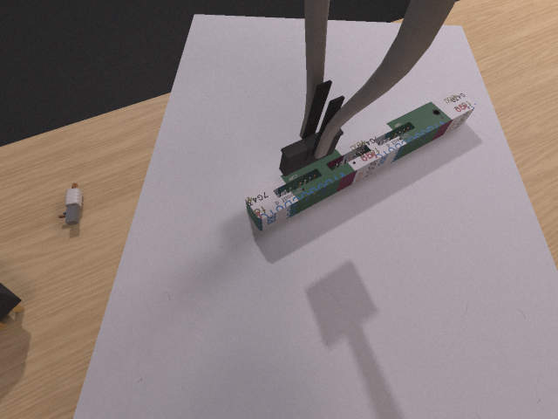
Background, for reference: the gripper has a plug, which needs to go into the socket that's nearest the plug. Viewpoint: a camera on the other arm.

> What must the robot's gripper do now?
Swing the plug's rear end 5.7° left and 5.1° away from the camera, pivoting on its leading end. Shift the plug 3.6 mm left and 2.1 mm away from the camera. Then push it straight in.
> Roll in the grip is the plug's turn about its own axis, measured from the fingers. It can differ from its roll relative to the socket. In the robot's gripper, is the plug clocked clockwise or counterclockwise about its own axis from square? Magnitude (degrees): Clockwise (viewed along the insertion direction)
0.0°
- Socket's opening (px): (298, 182)
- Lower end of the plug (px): (306, 160)
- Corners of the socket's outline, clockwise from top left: (272, 190), (316, 168), (322, 175), (278, 198)
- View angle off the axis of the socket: 34.2°
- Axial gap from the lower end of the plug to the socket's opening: 28.4 mm
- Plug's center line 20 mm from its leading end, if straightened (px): (309, 139)
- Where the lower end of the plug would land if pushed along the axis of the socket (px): (302, 186)
